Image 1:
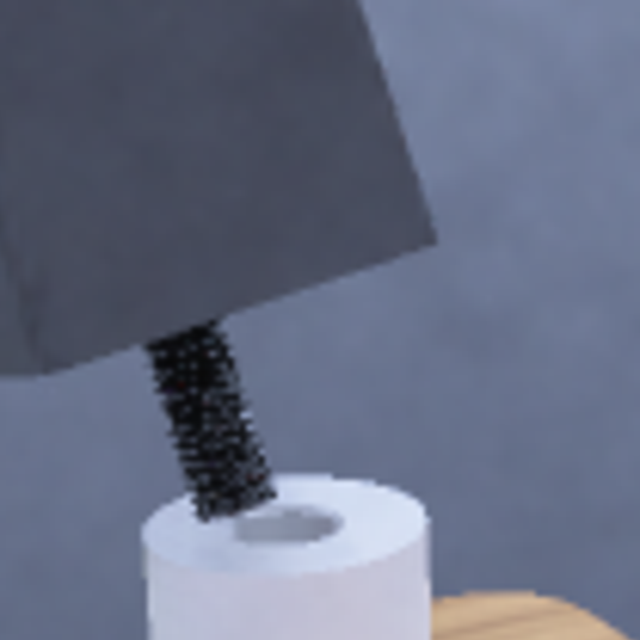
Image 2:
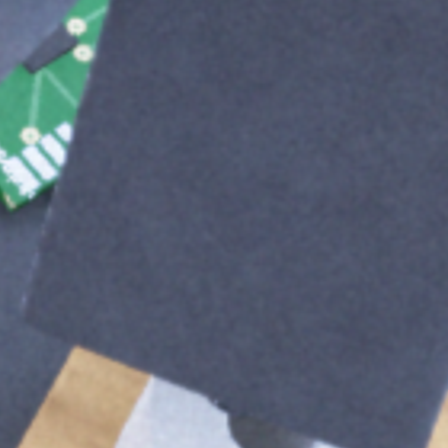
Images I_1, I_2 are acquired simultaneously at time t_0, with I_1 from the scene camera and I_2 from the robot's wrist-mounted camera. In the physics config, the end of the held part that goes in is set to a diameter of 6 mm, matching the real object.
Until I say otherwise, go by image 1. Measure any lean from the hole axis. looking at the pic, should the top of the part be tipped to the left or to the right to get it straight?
right
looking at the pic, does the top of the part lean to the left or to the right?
left
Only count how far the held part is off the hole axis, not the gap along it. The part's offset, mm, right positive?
-3.1 mm
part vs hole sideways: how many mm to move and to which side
3.1 mm, right
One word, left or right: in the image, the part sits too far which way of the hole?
left
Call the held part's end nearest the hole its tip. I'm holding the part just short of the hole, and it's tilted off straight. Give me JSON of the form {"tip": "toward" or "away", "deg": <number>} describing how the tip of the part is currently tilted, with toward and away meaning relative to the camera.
{"tip": "toward", "deg": 12}
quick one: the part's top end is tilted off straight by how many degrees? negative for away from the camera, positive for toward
-12°
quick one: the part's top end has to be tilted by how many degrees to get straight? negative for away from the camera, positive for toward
+12°
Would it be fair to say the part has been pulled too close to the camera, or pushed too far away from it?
pulled
